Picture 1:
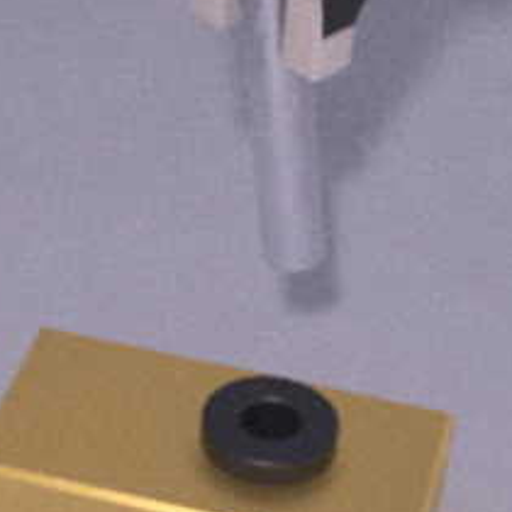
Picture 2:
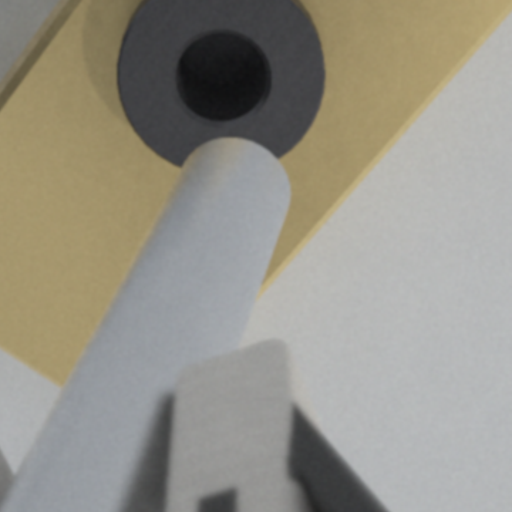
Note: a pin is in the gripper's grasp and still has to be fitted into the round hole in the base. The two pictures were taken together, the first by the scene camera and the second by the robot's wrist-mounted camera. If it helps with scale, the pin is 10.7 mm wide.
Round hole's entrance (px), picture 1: (270, 418)
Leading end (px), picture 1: (293, 256)
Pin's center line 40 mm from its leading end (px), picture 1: (276, 40)
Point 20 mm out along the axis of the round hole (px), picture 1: (278, 332)
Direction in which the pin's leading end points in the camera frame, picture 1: [0.14, 0.87, 0.47]
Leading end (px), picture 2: (234, 190)
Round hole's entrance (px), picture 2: (220, 79)
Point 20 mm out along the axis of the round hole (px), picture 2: (219, 134)
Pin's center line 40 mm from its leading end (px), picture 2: (123, 439)
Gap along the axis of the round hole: 37.7 mm
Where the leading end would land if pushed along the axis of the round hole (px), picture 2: (233, 74)
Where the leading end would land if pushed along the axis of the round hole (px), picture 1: (277, 422)

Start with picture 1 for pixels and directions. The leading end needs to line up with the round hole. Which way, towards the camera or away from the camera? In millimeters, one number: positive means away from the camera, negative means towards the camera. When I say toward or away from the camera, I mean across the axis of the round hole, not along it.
+1.1

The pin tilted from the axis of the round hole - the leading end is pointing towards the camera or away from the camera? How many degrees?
Towards, 8°

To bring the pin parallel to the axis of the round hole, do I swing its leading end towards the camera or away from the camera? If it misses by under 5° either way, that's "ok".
Away

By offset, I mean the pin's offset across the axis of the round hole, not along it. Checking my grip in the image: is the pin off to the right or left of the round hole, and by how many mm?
Right, 1.3 mm

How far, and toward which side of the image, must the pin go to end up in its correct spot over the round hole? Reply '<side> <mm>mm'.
left 1.3mm

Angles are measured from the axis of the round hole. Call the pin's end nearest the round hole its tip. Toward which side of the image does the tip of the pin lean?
Right

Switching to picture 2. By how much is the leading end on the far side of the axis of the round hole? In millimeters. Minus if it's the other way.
-0.6
